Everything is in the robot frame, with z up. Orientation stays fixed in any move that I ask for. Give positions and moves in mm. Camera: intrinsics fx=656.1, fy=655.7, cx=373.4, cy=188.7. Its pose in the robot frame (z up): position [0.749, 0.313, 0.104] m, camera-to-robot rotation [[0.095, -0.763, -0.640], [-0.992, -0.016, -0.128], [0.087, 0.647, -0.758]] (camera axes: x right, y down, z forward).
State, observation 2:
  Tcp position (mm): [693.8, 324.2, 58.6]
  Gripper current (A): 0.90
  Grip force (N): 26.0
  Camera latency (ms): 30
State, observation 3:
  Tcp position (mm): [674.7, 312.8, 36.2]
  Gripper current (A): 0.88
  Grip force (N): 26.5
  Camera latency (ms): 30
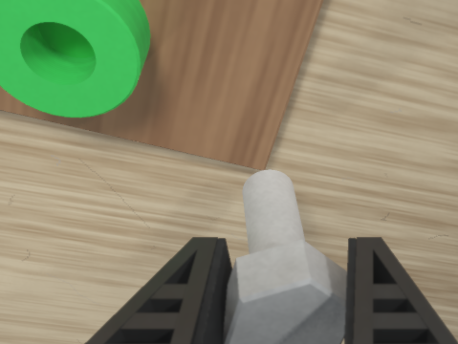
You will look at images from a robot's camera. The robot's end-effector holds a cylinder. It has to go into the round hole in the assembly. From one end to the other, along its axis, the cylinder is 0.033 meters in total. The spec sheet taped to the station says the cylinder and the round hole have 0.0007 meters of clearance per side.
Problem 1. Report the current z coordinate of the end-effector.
36.2 mm
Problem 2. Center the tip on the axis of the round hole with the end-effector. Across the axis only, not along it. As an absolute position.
[699.9, 343.3, 36.2]
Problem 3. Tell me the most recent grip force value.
26.5 N
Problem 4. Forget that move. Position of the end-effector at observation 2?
[693.8, 324.2, 58.6]
